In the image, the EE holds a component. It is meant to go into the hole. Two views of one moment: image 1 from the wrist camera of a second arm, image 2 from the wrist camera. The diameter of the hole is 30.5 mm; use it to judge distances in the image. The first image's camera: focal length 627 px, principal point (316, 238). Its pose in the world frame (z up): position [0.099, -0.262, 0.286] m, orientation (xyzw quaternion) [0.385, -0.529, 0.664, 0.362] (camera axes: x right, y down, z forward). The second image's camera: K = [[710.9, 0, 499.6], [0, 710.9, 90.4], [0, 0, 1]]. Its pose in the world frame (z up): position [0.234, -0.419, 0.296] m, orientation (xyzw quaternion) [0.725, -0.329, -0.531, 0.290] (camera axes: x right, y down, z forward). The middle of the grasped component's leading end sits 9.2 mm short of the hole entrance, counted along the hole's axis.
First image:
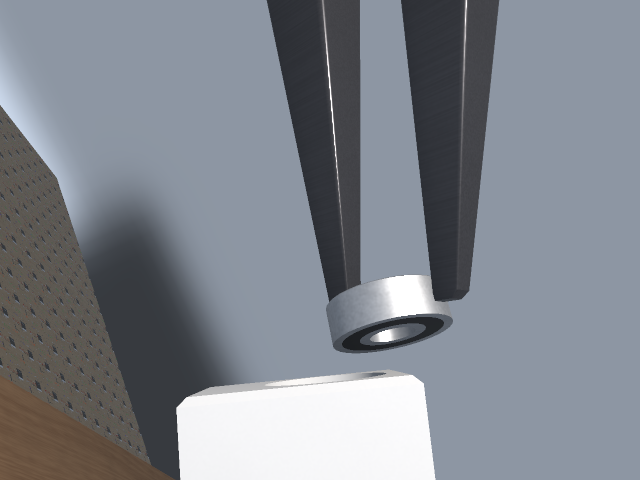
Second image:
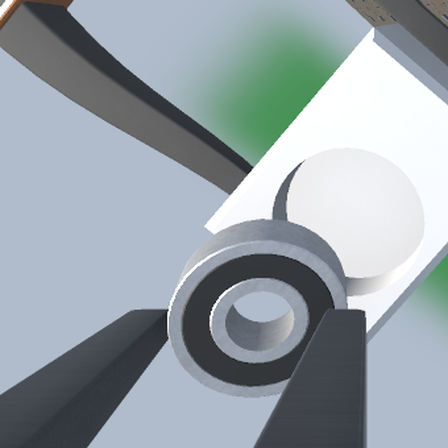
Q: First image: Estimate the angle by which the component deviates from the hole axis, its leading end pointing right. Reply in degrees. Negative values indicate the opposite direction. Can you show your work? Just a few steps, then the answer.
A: Leading end at (392, 334)
10 mm back along its center line: (383, 297)
If it were straight, that would be at (388, 294)
The difference has a component of 4.1 px left
At about 3.99 px/mm, that's 4.1 / 3.99 = 1.0 mm
Its rear end leans asin(1.0 / 10) = 6° that way, so its leading end points right
So: 6

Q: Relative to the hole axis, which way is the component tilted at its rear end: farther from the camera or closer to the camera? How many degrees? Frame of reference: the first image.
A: farther, 14°

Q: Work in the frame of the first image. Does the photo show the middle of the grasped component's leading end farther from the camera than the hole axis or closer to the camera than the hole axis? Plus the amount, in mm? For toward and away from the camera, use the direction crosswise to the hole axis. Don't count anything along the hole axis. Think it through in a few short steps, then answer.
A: The first image: leading end at (392, 334), hole at (325, 379)
The second image: leading end at (264, 294), hole at (348, 222)
Let g be the gap along the axis, d the offset away from the first image's camera, and s the offset to the right in the first image
s ≈ 17.8 mm
In the first image it looks 9.0 mm out along the axis: 1.0 g + 0.05 d = 9.0
In the second image it looks -5.2 mm across the axis (right is positive): 0.98 d - 0.19 s = -5.2
Solving: g = 9.1 mm, d = -1.9 mm
So: closer, 1.9 mm
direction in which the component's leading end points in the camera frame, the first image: [0.18, 0.90, -0.41]
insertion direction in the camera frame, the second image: [0.00, -0.12, 0.99]
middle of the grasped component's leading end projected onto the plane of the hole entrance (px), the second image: (279, 275)
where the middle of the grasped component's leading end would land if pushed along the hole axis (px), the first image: (397, 372)

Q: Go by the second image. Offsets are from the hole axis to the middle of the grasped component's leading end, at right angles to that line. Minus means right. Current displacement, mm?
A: 14.1 mm

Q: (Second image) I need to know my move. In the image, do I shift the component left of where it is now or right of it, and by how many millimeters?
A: Right of it, 14.1 mm

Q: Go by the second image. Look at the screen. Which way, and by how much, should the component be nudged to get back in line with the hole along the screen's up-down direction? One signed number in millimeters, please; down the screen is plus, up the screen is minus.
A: -11.0 mm
